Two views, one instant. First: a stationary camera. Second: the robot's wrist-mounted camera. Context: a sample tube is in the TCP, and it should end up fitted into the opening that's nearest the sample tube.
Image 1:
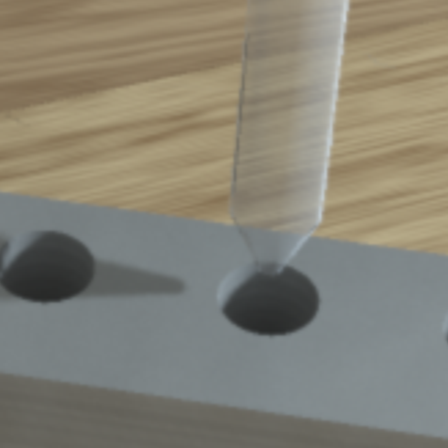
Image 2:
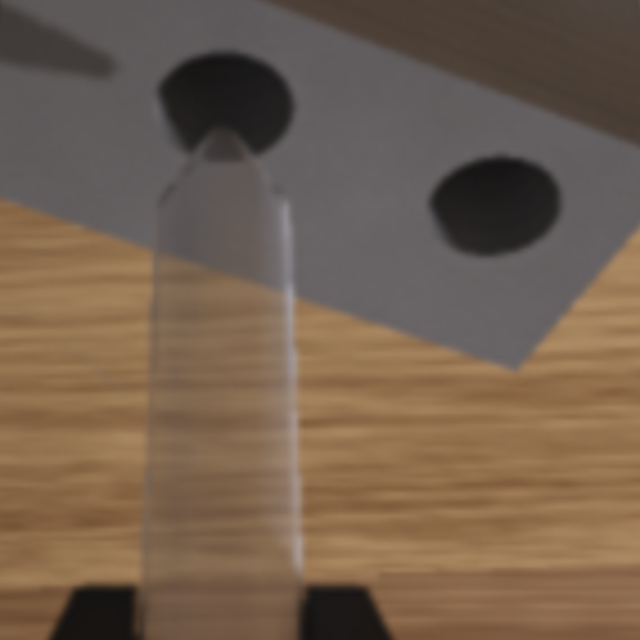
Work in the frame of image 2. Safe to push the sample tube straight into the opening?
Yes. It's lined up and straight, so push it straight in.
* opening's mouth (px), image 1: [268, 298]
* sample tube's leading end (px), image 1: [269, 267]
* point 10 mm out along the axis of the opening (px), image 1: [273, 249]
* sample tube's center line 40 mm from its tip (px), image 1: [291, 58]
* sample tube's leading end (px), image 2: [222, 140]
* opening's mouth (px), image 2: [223, 108]
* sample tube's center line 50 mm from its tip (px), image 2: [221, 530]
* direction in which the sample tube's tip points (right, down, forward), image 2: [0.00, -0.72, 0.70]
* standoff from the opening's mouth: 5.8 mm
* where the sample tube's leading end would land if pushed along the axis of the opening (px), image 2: [222, 104]
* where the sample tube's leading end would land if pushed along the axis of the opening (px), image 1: [266, 295]

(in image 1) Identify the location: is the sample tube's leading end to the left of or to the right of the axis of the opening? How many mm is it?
left, 0.3 mm
